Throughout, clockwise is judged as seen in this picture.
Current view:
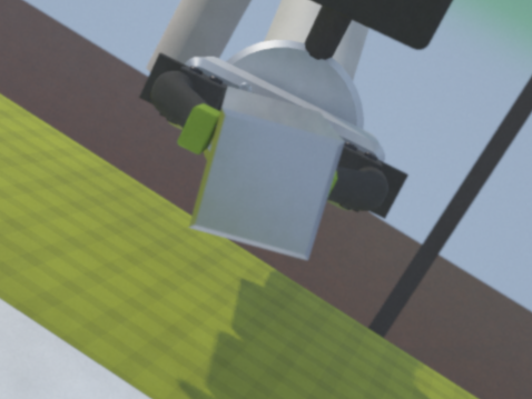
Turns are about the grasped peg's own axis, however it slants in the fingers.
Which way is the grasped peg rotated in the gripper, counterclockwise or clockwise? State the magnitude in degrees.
10.2 deg counterclockwise
